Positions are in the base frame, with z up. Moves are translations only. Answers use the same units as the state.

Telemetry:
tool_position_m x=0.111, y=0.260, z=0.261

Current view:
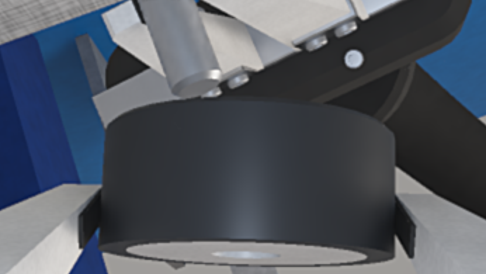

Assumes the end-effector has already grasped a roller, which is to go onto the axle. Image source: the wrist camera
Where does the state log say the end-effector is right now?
x=0.111, y=0.260, z=0.261
